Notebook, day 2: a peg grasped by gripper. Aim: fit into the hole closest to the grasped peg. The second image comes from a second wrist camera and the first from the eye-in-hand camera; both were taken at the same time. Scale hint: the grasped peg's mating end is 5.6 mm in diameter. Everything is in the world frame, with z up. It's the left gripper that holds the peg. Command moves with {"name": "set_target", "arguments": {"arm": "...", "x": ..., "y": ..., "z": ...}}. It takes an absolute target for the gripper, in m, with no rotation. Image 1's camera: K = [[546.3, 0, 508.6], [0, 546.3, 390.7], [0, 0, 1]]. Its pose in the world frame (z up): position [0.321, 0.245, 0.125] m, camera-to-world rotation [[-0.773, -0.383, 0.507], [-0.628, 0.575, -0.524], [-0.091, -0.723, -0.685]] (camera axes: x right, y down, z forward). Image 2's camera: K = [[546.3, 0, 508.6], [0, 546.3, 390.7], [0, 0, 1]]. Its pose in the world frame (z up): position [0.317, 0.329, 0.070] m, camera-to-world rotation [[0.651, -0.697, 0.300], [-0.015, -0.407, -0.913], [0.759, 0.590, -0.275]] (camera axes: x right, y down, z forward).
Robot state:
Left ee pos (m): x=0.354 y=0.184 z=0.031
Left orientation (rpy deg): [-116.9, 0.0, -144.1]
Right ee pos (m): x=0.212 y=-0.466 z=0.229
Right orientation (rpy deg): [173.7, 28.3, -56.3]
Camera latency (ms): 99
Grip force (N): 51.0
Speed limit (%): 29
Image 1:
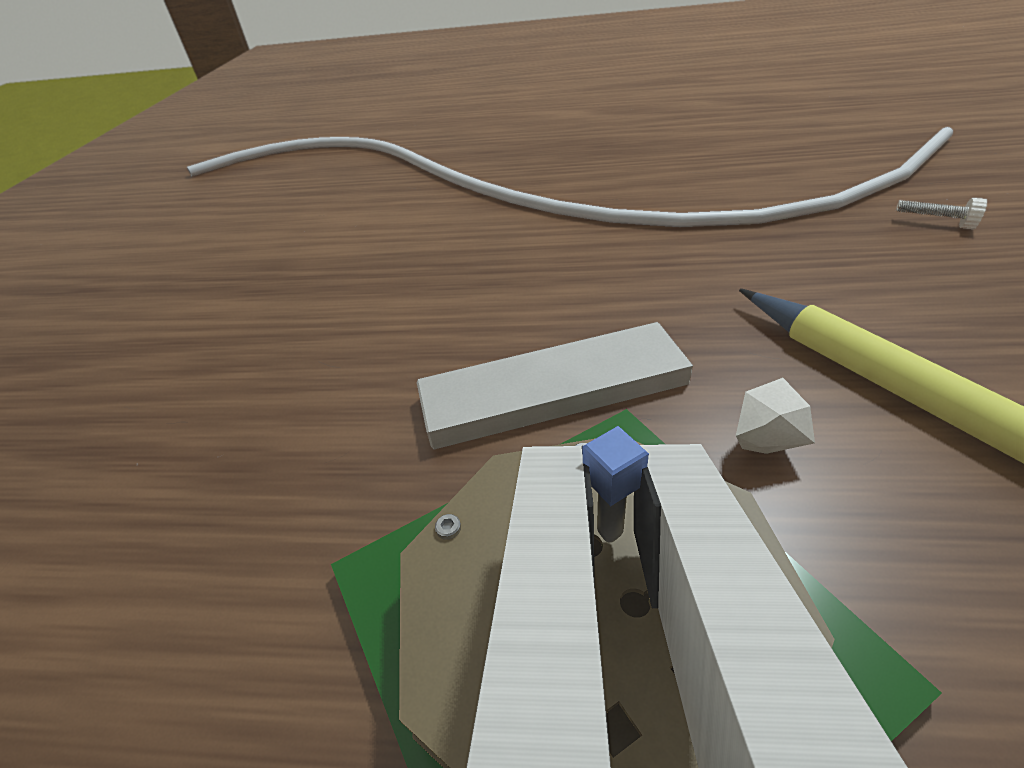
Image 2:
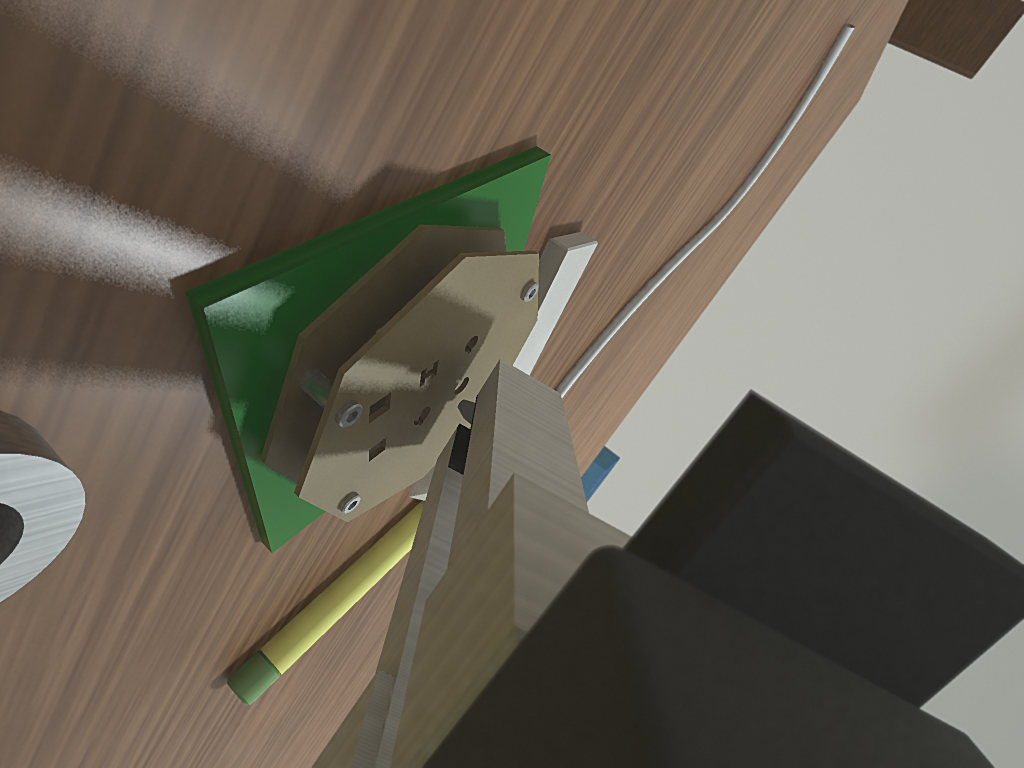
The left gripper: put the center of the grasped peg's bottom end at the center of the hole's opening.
{"name": "set_target", "arguments": {"arm": "left", "x": 0.357, "y": 0.187, "z": 0.029}}
